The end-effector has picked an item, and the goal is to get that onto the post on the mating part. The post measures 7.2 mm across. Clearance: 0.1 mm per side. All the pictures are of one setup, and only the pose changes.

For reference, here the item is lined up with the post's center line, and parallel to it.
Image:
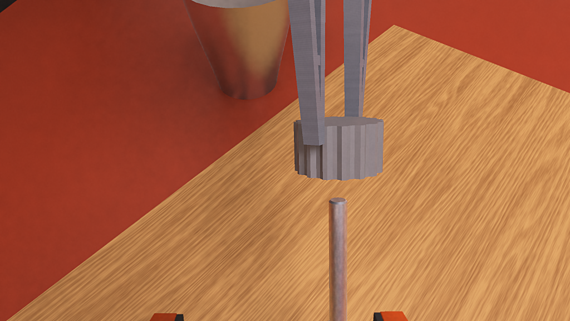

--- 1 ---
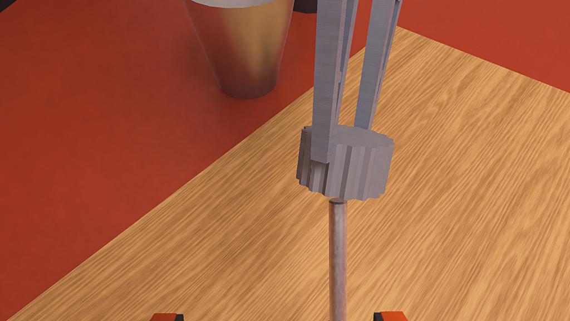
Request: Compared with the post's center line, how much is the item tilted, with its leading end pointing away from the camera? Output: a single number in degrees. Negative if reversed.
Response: 5

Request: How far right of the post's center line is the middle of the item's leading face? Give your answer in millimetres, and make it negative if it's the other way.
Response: 0.7
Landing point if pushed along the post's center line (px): [339, 203]

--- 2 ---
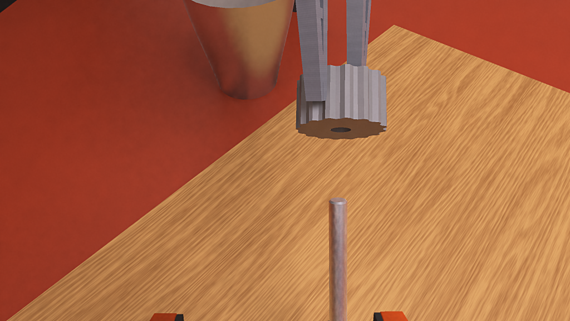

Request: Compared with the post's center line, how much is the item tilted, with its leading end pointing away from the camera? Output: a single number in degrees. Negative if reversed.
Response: -22

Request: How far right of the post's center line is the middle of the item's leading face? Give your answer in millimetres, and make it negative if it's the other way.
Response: 0.9
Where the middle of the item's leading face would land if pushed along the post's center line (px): [340, 200]

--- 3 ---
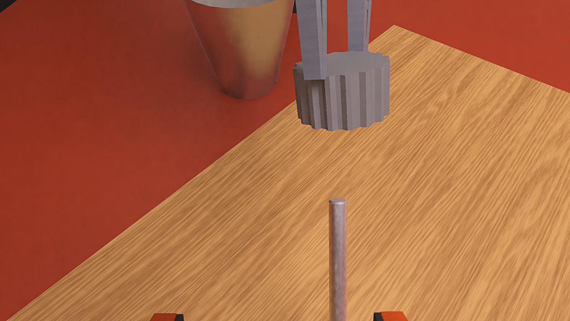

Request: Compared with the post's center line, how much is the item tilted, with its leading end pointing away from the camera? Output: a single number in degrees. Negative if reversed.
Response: 16

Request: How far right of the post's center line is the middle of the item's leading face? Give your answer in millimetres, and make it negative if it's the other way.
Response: 1.7
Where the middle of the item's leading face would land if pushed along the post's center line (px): [342, 200]

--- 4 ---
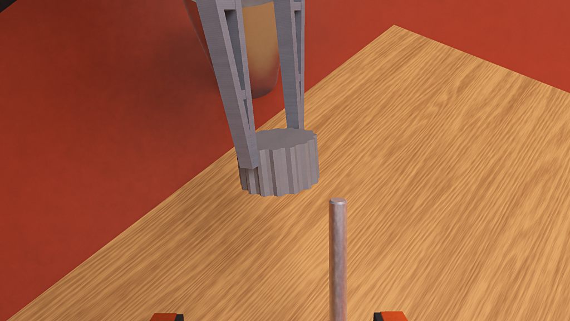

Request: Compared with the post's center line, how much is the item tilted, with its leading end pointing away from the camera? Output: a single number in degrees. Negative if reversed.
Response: 6

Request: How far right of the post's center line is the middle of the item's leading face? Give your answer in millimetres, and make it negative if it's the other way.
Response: -22.8
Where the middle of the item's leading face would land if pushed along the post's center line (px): [280, 191]

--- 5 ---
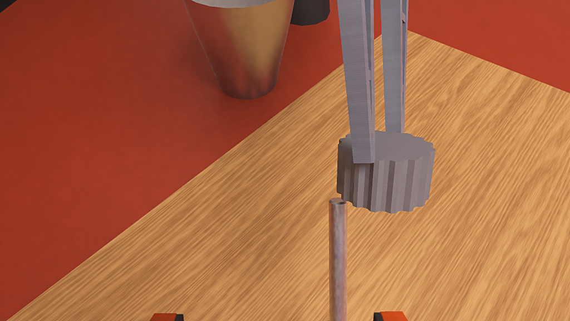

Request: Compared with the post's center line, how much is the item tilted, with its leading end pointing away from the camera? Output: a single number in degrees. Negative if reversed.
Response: 9

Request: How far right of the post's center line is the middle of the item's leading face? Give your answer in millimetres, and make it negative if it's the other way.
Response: 15.8
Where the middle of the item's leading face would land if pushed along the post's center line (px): [381, 203]
